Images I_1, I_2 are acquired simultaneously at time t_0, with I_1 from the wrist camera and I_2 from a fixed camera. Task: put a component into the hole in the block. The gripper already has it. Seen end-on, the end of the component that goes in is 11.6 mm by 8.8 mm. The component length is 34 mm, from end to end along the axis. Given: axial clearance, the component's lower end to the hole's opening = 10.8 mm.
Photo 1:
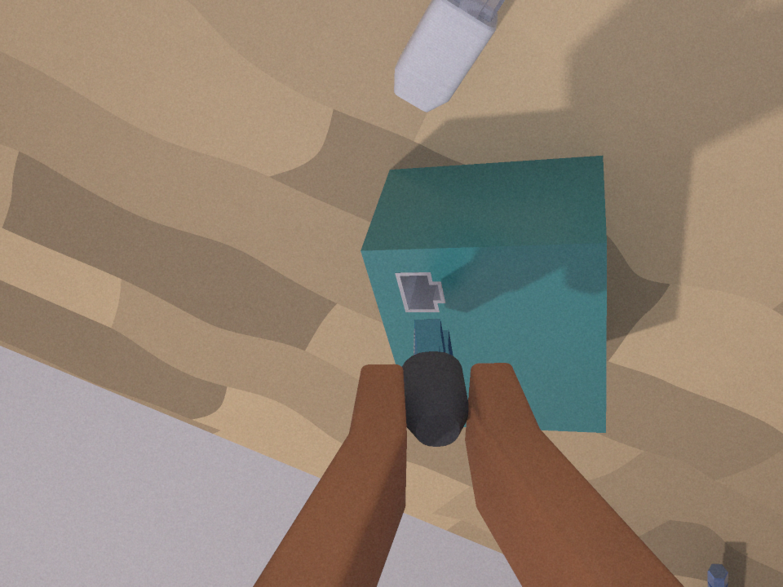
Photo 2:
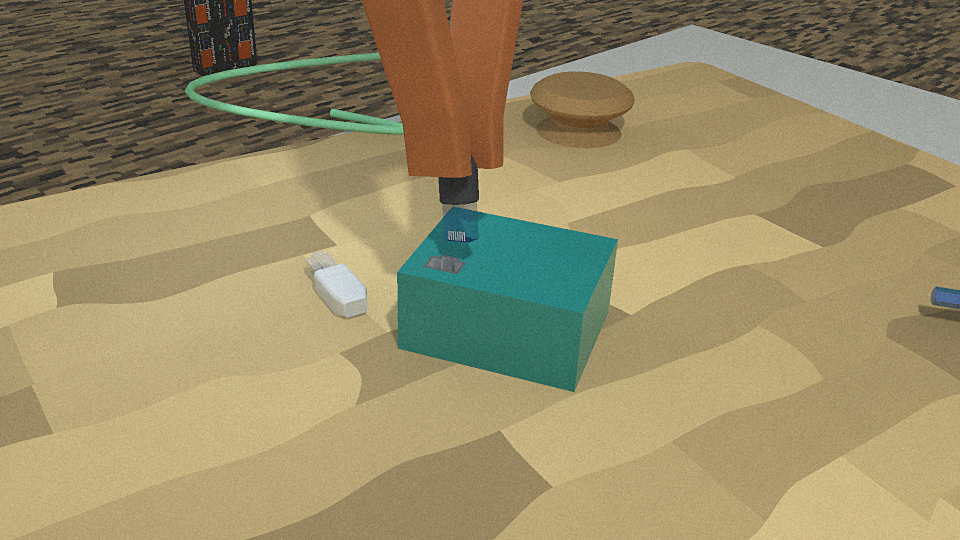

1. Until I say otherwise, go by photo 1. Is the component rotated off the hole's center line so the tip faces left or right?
left
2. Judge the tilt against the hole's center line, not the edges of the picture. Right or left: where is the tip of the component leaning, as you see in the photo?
left
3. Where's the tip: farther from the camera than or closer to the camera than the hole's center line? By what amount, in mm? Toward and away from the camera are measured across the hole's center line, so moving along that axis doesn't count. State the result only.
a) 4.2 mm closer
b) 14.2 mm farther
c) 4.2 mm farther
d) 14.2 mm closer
c
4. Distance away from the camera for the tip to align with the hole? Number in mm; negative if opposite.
-4.2
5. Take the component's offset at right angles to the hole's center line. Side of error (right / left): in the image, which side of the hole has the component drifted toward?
Right
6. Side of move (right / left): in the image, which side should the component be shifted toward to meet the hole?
Left
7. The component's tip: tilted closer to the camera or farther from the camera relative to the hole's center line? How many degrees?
15 degrees farther
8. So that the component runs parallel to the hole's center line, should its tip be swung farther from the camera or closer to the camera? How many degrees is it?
15 degrees closer
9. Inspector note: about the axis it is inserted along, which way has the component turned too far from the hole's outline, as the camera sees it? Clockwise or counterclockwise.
clockwise
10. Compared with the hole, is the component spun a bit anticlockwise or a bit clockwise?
clockwise
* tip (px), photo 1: (426, 337)
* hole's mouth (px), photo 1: (417, 292)
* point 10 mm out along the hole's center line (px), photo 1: (410, 320)
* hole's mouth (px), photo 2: (444, 264)
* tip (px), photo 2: (461, 239)
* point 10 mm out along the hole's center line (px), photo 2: (444, 242)
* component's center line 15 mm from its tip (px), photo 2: (459, 201)
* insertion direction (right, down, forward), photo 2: [-0.04, 0.85, 0.52]
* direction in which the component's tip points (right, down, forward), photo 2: [0.05, 0.97, 0.24]
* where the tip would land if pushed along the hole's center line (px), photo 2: (460, 263)
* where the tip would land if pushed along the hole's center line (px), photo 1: (433, 307)
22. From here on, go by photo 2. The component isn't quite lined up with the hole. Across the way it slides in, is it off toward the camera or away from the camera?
away
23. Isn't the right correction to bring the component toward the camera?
Yes
